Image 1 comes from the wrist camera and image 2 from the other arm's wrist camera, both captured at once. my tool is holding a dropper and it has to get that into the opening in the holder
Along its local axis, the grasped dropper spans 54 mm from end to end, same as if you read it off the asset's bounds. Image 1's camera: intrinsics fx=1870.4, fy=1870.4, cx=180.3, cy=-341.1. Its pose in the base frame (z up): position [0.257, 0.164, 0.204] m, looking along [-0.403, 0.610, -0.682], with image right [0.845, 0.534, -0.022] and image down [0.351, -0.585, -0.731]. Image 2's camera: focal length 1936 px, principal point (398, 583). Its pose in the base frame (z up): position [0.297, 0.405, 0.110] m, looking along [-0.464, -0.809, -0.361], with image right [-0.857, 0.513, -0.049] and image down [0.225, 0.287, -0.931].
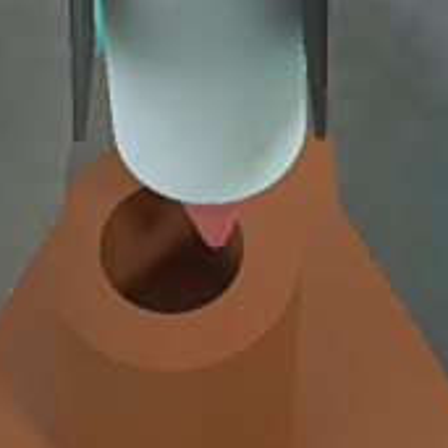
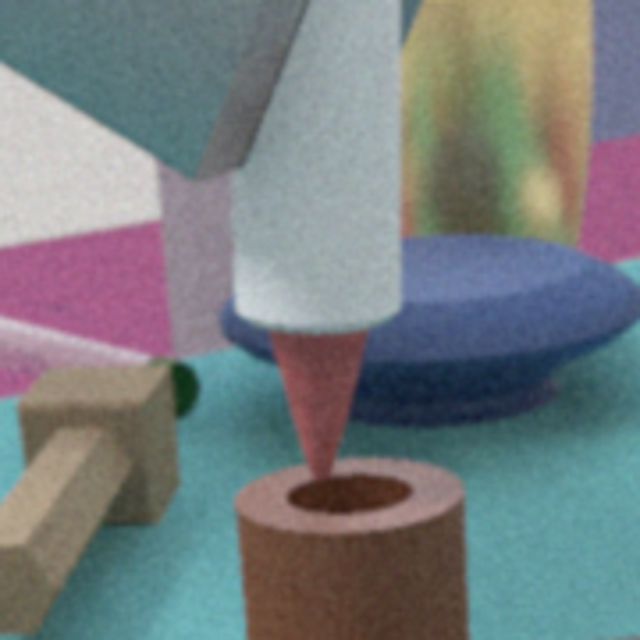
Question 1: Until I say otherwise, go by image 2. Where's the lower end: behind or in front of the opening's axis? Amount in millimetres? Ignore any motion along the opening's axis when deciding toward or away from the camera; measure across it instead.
in front, 3.1 mm
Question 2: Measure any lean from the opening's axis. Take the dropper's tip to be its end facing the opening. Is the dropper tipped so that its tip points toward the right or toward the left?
Its tip points toward the left.
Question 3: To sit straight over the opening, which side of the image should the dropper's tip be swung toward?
Right
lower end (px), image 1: (215, 236)
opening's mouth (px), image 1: (171, 246)
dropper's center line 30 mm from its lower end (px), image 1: (204, 27)
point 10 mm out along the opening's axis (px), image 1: (168, 187)
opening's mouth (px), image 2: (349, 493)
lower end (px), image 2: (321, 475)
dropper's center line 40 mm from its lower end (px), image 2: (314, 72)
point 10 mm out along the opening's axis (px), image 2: (344, 401)
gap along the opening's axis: 3.2 mm
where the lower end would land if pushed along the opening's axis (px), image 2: (322, 504)
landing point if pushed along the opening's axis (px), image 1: (216, 254)
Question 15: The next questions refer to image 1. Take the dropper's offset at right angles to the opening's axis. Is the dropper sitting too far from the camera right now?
No
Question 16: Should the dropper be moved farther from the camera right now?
Yes
